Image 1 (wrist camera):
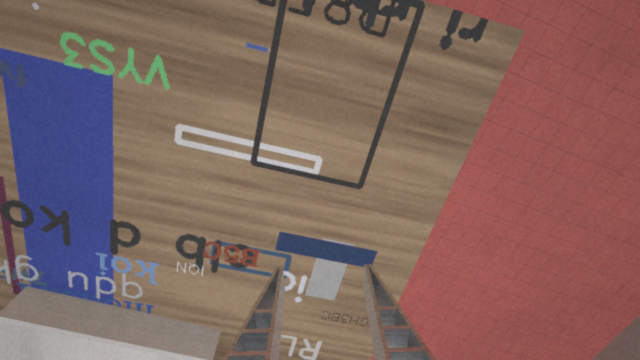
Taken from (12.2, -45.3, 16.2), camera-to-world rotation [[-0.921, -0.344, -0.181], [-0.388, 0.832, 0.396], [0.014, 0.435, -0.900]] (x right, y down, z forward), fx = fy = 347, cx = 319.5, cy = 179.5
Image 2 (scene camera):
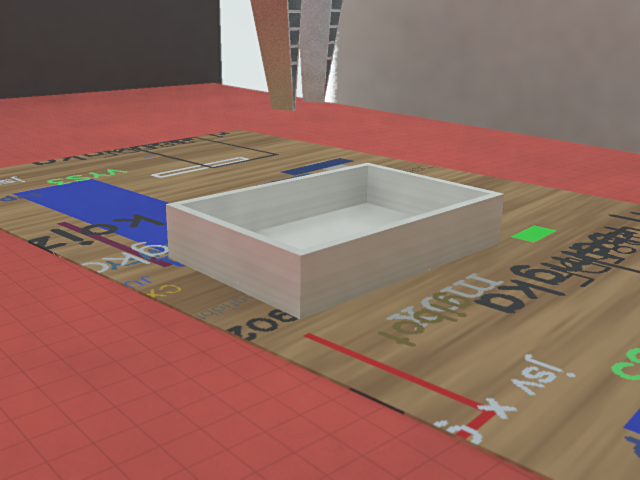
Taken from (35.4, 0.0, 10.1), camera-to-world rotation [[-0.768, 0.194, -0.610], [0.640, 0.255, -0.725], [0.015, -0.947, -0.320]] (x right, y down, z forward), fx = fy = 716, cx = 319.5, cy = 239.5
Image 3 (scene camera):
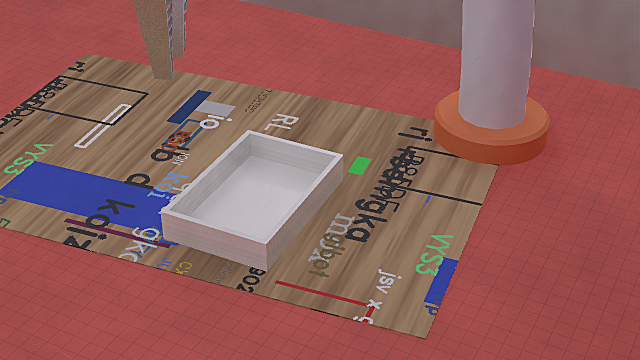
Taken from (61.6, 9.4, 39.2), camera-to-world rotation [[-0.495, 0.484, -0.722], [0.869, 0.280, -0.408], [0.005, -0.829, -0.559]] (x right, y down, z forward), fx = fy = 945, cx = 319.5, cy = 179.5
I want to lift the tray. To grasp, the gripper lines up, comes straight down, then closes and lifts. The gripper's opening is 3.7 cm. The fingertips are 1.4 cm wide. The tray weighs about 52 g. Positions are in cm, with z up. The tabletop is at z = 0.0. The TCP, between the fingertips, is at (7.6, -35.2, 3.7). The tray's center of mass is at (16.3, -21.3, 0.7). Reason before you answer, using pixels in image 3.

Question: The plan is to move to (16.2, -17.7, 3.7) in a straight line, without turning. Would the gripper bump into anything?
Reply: Path of the gripper's tip: (169, 66) to (301, 177)
Height above the table: 3.7 cm to 3.7 cm
Nothing is in the way.
Answer: No.
